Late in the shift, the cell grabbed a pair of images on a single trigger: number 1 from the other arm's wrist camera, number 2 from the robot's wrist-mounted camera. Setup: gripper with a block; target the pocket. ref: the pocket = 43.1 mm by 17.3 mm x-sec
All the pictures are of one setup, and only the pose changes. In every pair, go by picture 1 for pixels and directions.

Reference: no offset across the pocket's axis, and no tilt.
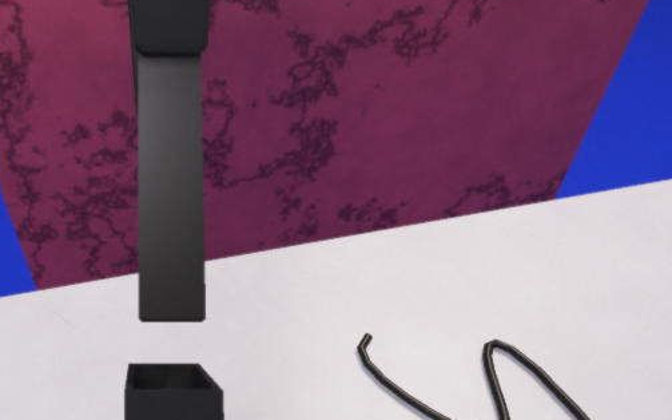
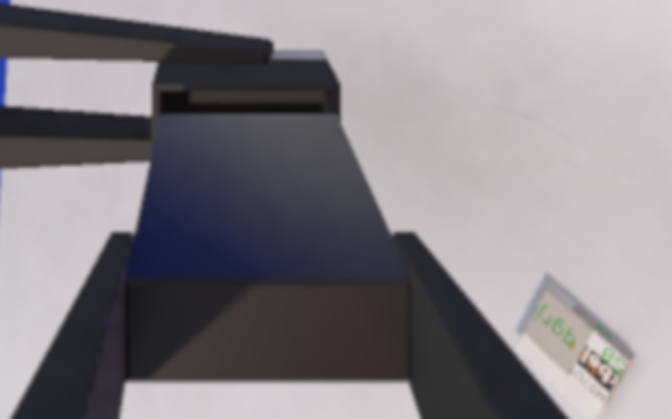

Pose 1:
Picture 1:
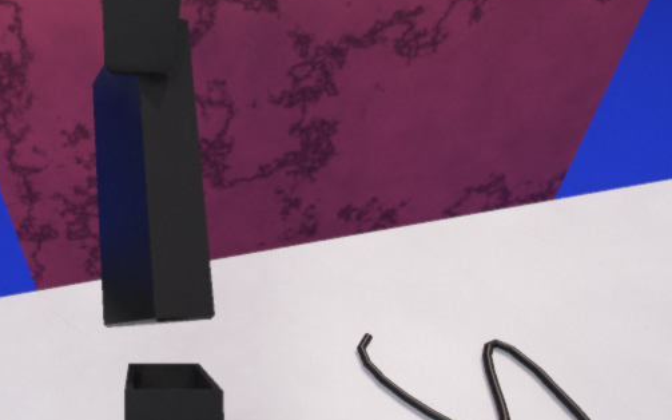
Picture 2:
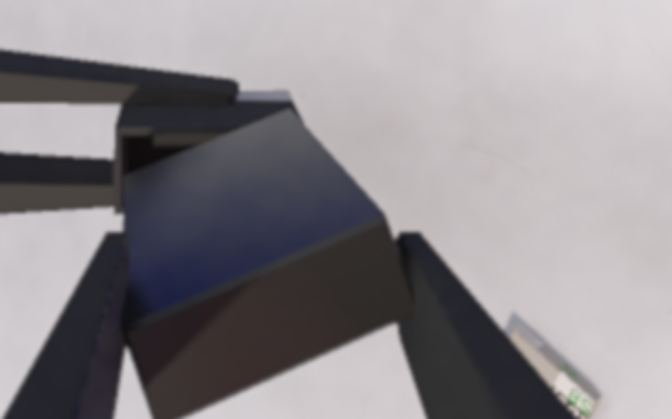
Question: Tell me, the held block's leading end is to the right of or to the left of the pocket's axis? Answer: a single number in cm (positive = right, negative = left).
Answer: -0.37
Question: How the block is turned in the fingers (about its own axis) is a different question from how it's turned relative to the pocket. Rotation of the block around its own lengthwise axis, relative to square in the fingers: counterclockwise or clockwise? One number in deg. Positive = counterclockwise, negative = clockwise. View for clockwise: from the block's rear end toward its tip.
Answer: 20
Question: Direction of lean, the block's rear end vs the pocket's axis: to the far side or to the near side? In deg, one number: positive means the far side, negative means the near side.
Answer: 4
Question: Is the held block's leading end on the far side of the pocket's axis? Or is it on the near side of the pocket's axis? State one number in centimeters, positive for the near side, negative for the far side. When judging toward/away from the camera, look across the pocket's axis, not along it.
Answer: -0.15
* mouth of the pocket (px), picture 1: (167, 374)
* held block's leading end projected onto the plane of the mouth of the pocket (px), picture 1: (153, 373)

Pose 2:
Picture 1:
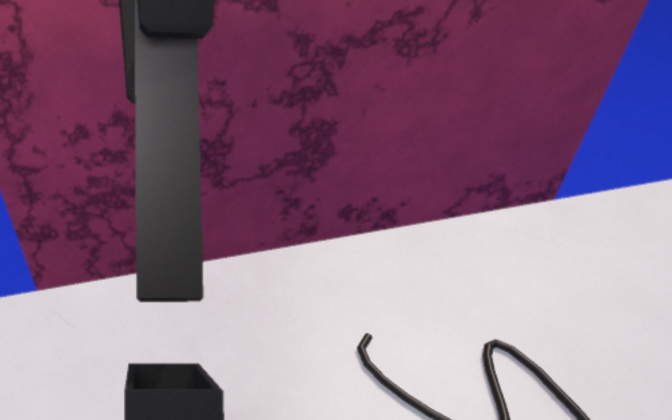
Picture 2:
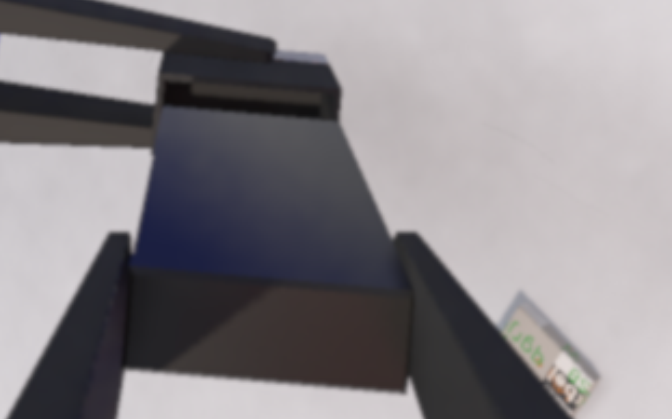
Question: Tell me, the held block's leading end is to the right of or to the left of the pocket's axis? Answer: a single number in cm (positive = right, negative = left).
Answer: -0.04
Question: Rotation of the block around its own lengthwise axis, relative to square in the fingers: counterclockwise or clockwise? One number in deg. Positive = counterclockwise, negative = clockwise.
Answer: -5
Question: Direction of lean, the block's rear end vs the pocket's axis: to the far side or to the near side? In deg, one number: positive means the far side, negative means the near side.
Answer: 0
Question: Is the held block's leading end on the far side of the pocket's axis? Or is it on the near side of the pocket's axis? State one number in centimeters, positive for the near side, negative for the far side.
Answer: 0.03
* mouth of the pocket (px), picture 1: (167, 374)
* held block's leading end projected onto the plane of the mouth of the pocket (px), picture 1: (166, 374)

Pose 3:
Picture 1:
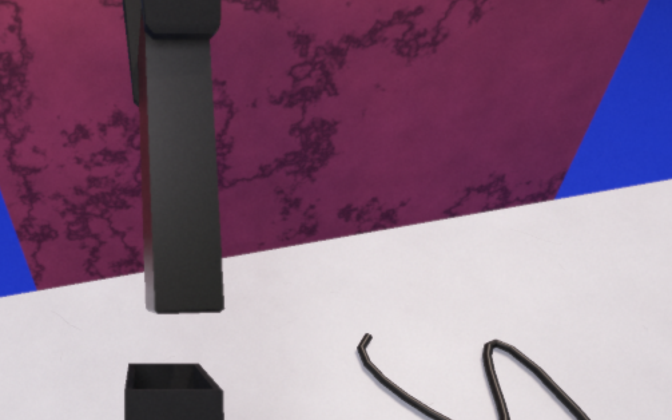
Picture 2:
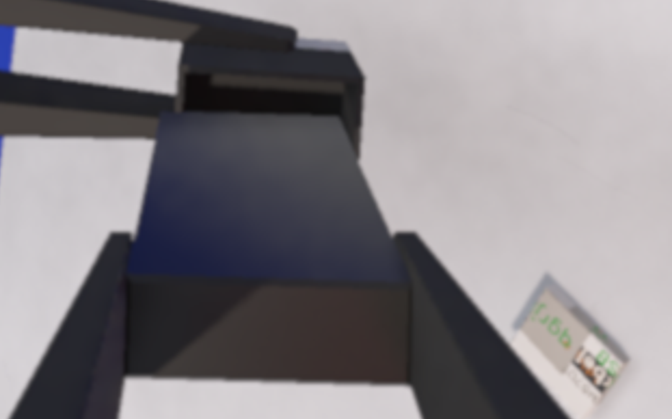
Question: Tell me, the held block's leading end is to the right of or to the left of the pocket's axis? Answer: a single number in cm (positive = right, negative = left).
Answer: 0.30
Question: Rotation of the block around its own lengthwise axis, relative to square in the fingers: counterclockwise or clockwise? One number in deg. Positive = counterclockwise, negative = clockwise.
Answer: -2
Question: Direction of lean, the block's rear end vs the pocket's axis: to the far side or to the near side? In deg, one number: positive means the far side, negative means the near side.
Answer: 0
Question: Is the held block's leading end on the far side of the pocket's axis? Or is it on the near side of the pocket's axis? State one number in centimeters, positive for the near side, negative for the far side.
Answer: 0.51
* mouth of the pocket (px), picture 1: (167, 374)
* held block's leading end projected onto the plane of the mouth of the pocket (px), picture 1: (180, 377)

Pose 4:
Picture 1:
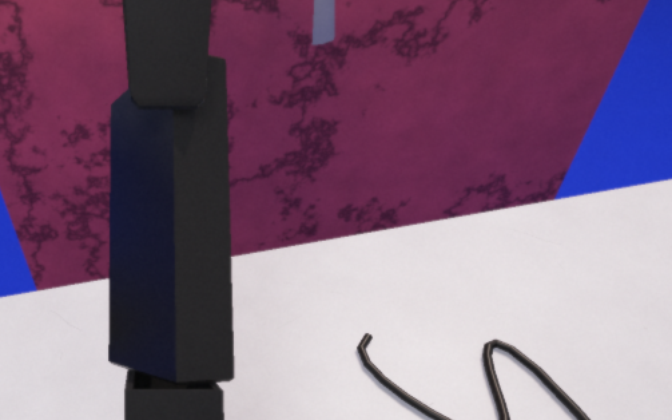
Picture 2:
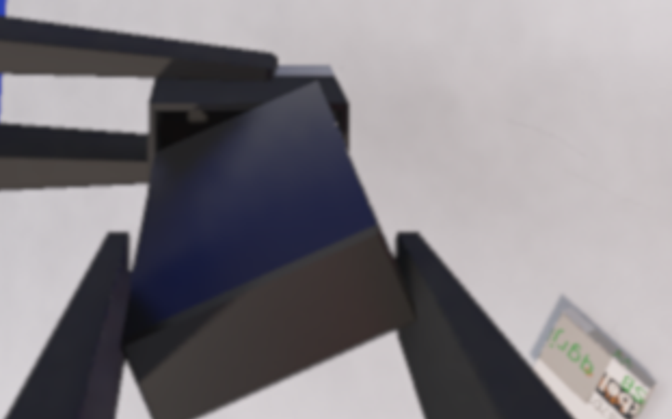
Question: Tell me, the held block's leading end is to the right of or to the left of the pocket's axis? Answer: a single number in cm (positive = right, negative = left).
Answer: -0.09
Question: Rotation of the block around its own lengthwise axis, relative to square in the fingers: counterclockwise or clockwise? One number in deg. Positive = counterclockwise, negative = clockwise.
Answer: 24
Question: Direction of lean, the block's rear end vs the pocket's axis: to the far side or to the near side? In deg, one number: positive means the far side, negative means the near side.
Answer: 0
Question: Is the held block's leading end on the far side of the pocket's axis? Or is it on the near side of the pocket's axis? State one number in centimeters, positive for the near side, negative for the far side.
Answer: 0.00
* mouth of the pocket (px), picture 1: (167, 374)
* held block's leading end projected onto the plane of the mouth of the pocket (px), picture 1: (164, 374)
